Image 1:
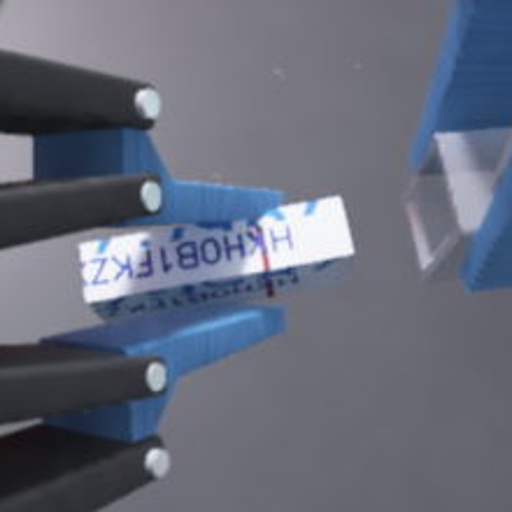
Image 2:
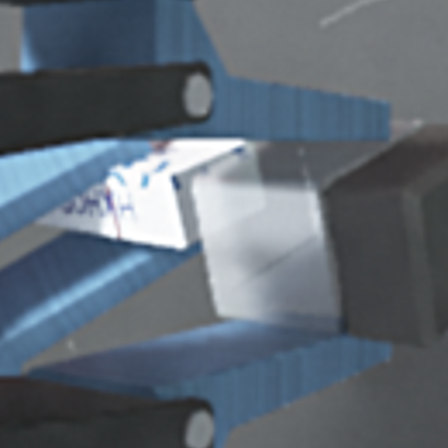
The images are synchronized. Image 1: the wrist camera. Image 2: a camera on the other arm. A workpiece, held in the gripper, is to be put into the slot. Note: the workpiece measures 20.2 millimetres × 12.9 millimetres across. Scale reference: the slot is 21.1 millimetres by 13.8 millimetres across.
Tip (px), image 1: x=344, y=241
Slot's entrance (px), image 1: x=428, y=213
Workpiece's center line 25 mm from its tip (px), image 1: x=233, y=262
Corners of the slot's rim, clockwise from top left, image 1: x=434, y=162, x=450, y=223, x=423, y=261, x=409, y=205
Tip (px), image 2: x=219, y=191
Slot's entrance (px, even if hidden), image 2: x=264, y=215
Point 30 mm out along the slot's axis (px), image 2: x=129, y=203
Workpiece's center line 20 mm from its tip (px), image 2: x=147, y=184
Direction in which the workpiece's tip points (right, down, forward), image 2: [0.73, 0.03, -0.69]
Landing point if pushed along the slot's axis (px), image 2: x=299, y=197
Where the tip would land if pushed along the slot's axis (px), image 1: x=417, y=232

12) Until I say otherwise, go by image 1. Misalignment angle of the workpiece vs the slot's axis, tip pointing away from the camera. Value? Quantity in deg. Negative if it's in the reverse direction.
-6

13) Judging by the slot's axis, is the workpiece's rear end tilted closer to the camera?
No

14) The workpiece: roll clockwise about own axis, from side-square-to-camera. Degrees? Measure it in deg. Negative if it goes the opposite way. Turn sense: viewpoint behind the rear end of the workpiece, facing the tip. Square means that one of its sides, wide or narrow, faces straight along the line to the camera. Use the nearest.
-20

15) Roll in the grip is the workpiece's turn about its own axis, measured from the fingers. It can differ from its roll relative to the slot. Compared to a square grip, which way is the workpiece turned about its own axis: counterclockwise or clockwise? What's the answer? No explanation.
Counterclockwise

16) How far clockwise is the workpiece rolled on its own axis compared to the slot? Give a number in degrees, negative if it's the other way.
1

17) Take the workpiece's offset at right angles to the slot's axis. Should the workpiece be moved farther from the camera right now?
No

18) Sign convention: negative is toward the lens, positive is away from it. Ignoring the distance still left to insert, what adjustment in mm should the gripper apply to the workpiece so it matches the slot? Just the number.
-9

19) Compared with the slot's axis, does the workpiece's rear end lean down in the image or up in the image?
Down
